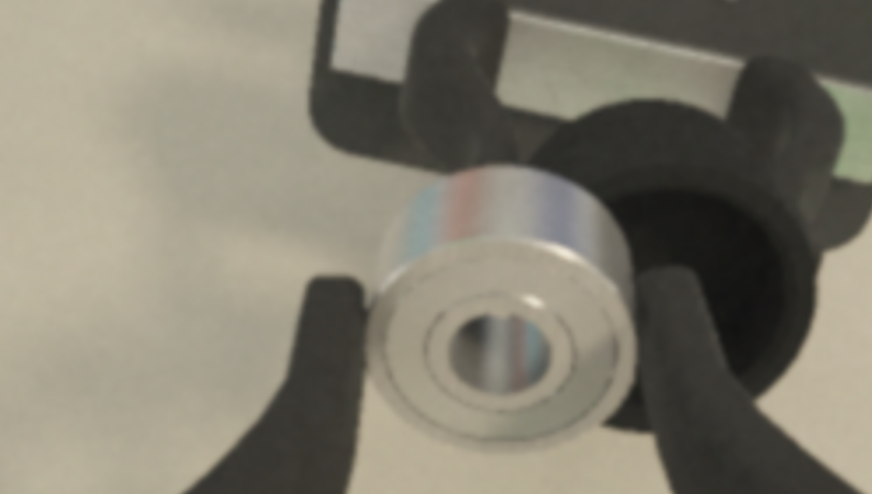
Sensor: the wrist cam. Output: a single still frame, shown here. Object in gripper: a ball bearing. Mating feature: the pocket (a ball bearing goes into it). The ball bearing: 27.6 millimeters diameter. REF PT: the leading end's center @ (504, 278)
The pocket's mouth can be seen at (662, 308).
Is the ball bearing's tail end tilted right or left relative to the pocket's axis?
Left

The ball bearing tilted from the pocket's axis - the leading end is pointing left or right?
Right

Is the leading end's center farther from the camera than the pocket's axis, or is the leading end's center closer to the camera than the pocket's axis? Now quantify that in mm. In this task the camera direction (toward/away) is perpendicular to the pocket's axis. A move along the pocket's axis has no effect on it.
Closer, 8.9 mm

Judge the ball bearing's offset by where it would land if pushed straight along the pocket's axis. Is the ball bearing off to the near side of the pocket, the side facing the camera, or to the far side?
near

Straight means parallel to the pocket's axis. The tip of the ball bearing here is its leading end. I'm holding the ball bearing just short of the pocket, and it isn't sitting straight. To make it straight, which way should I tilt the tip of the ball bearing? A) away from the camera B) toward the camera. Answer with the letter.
A

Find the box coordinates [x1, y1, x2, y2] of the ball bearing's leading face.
[379, 167, 630, 374]

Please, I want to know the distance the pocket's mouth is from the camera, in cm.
12.9 cm

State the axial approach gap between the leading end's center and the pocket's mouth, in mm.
3.7 mm

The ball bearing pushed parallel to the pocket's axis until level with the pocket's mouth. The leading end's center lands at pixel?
(504, 263)

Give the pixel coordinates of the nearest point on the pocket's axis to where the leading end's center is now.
(667, 324)

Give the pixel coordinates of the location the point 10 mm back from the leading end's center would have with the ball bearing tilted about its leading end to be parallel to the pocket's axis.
(505, 322)
